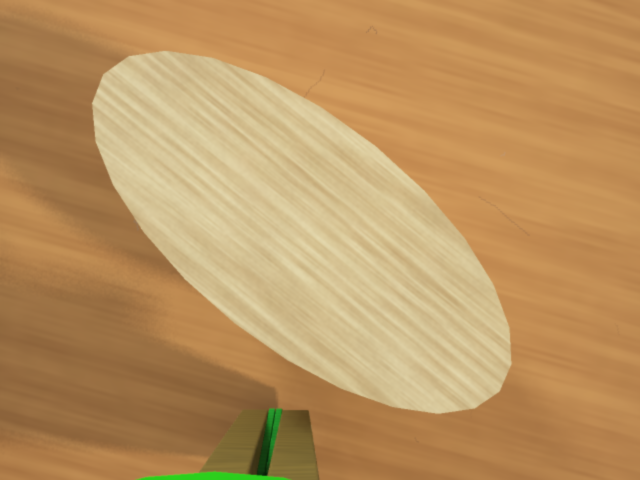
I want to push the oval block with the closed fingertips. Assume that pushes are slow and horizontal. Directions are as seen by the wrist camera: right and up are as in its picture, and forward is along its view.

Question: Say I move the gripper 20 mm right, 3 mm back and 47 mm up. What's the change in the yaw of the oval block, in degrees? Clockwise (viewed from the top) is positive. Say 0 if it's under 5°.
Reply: -39
